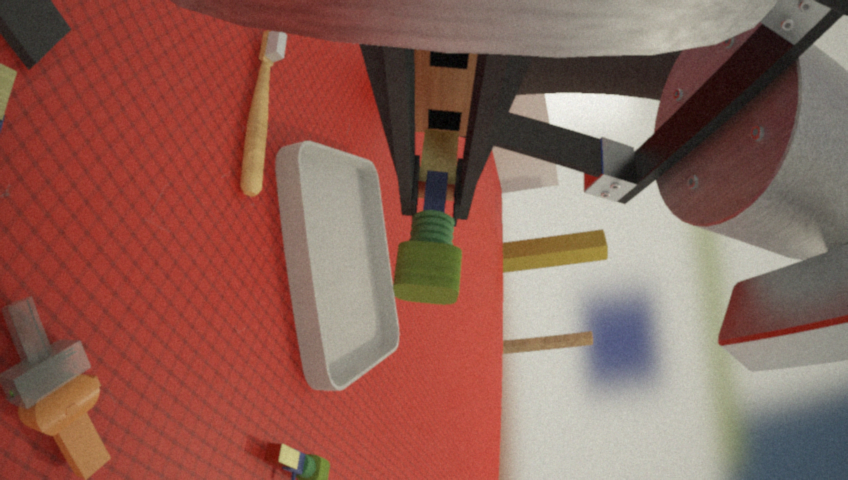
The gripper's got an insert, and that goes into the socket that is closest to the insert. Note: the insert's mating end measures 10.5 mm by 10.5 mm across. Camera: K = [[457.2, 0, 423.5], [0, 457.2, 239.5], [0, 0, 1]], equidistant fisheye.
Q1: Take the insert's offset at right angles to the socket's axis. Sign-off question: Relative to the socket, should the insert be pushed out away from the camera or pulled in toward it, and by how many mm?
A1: Out away from the camera, 5 mm
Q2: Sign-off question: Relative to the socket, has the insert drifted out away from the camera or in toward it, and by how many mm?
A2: In toward the camera, 5 mm
